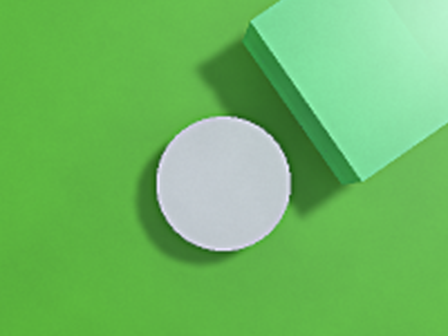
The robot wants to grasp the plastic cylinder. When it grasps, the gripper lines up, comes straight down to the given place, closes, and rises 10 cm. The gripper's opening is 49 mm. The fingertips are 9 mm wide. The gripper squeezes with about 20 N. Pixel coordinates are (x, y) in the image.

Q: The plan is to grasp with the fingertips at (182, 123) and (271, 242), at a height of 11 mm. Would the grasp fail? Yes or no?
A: No
